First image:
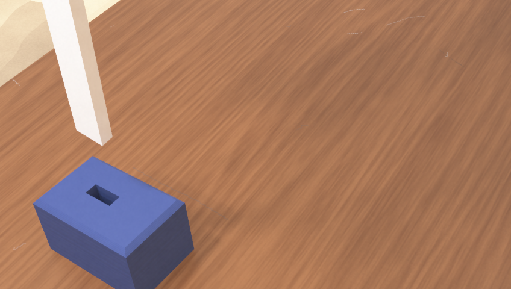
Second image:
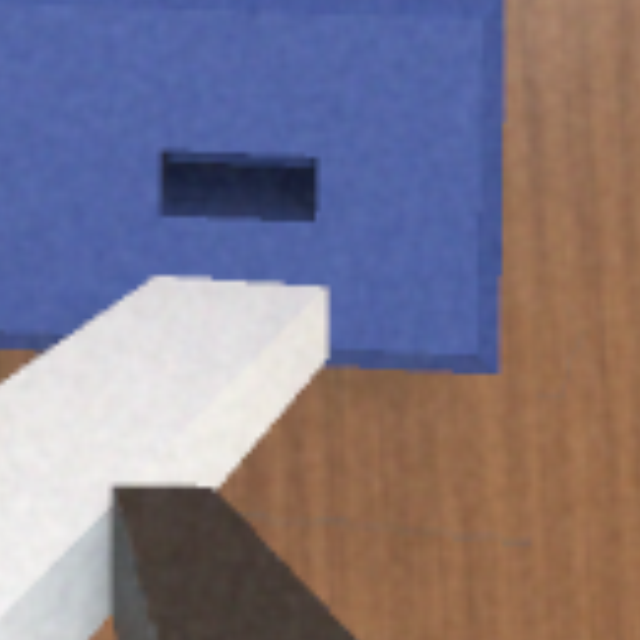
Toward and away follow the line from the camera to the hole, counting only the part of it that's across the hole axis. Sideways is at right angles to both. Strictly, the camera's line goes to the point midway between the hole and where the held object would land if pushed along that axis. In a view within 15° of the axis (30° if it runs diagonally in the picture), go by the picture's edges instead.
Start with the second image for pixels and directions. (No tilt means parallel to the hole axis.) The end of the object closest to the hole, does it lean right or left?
It leans right.
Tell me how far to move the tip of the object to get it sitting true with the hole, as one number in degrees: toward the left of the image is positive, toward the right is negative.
9°
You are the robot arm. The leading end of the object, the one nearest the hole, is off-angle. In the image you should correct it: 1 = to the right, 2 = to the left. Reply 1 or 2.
2
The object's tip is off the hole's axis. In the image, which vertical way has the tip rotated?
Down
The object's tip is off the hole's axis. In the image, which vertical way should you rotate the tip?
Up
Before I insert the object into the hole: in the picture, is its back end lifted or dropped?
Lifted
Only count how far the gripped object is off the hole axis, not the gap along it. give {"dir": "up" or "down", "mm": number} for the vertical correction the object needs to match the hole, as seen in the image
{"dir": "up", "mm": 3.7}
